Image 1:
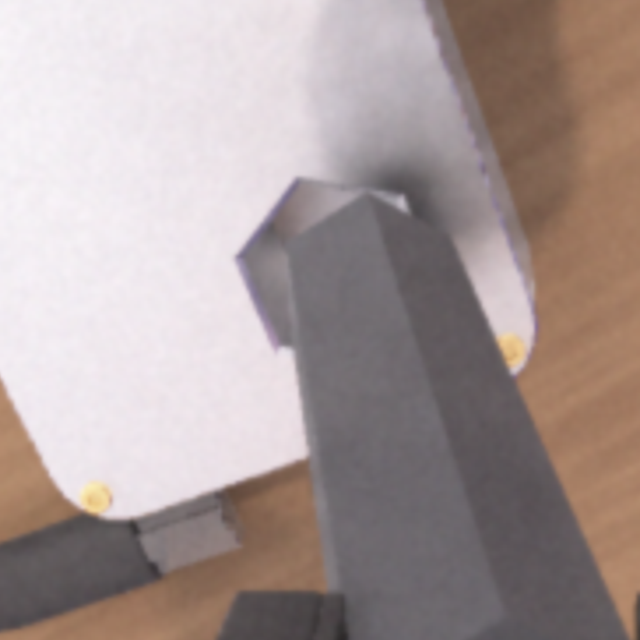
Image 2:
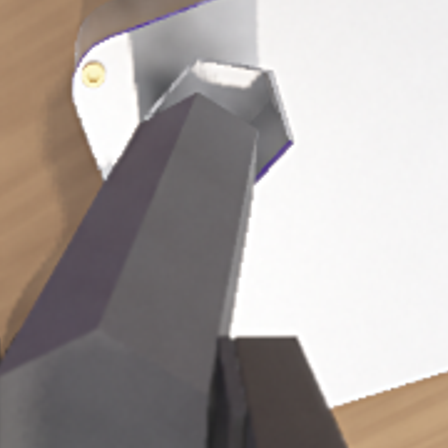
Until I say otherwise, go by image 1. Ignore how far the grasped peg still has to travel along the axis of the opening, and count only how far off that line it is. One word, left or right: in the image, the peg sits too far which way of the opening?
right

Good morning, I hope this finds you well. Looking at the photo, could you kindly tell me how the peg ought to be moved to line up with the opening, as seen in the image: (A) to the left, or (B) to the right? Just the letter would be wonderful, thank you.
A

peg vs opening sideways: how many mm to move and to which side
4.6 mm, left

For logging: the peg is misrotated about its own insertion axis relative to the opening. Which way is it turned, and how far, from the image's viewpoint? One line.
clockwise 20 degrees

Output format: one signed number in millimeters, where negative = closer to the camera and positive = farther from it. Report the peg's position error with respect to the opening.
-3.7

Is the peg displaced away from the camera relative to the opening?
No

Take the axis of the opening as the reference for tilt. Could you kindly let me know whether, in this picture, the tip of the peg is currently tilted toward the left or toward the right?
The tip is tilted toward the left.

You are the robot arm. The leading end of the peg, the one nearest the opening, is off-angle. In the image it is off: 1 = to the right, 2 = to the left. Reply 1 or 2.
2

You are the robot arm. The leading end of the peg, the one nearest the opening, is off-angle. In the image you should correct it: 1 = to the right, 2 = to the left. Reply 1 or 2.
1
